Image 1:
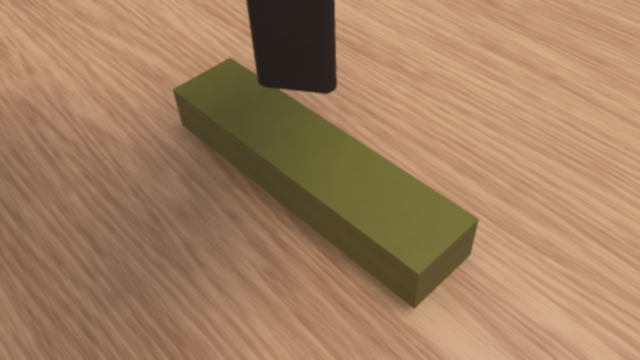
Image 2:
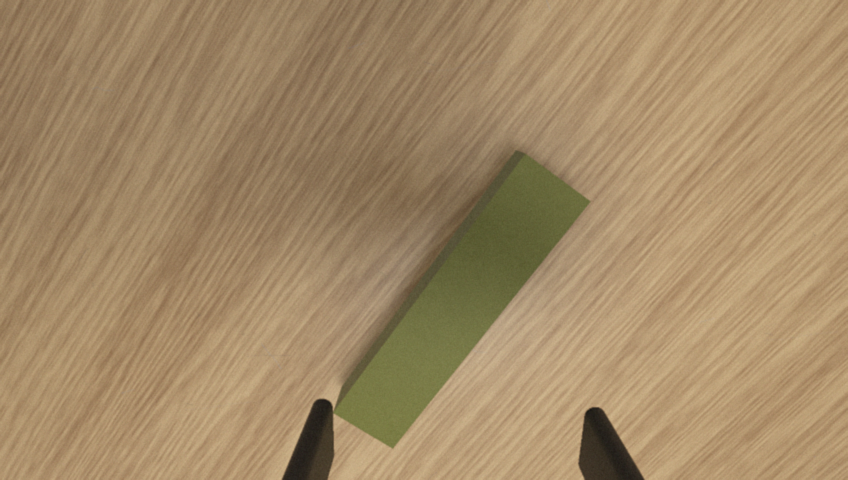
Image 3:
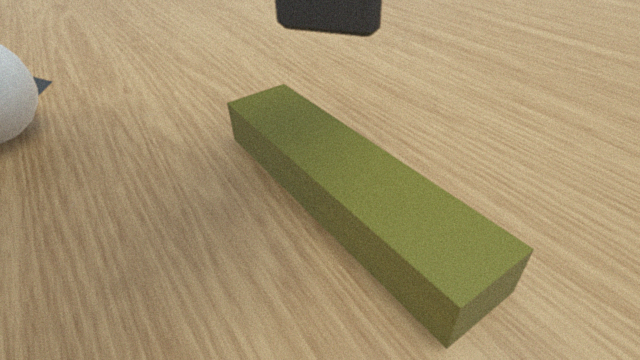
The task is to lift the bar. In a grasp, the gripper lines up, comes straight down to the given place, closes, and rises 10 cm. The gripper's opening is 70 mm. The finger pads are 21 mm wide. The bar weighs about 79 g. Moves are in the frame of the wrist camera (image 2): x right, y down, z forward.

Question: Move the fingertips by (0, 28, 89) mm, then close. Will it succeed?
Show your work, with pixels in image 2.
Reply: Open fingertips: (370, 412) and (517, 416)
Their height above the table: 3 mm
Way in: a finger hits the bar at (360, 417).
Answer: No
